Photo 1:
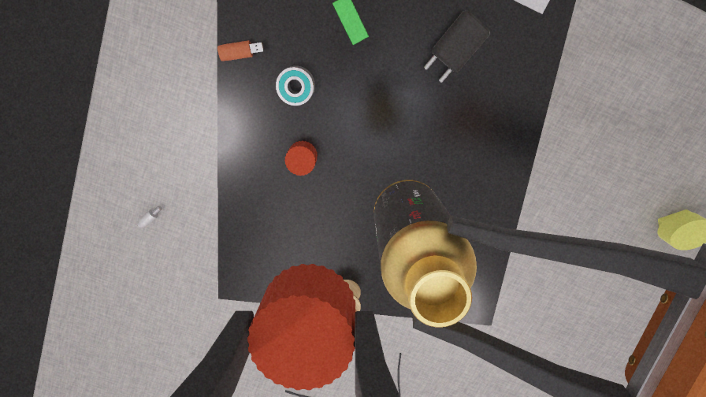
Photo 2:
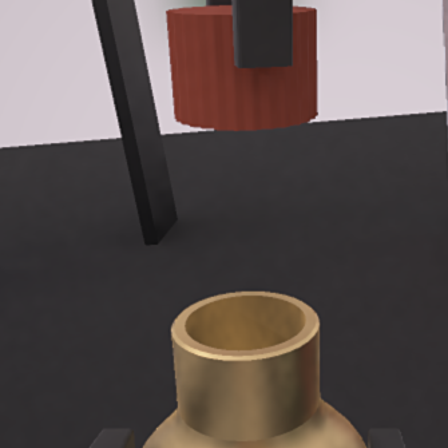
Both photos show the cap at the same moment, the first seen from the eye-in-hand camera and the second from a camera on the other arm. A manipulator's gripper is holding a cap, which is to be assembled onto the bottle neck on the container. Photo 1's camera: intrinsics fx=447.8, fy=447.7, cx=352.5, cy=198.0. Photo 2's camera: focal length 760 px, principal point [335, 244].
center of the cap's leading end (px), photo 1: [309, 306]
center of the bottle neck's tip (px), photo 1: [440, 299]
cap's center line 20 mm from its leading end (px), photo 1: [301, 340]
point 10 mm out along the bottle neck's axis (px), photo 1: [445, 312]
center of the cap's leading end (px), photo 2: [246, 115]
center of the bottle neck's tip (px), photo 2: [245, 321]
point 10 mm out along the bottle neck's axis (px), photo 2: [243, 265]
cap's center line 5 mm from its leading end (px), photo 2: [245, 92]
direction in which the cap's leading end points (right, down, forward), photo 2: [0.00, 0.94, 0.35]
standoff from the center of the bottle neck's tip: 24 mm
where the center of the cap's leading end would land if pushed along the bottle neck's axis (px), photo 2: [251, 222]
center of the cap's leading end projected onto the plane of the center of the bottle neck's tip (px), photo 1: [316, 275]

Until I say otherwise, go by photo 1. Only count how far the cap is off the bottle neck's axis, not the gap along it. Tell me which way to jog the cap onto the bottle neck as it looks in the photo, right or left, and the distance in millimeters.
Right, 47 millimeters

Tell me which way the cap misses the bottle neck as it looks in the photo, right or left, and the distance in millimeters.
Left, 47 millimeters

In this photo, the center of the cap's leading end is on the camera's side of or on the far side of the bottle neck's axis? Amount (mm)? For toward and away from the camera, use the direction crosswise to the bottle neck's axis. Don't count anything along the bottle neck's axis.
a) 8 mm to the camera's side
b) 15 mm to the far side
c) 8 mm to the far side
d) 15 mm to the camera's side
d

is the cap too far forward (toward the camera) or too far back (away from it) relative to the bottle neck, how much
too far forward, 15 mm

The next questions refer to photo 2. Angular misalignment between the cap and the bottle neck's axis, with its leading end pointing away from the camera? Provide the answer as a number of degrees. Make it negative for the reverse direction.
-1
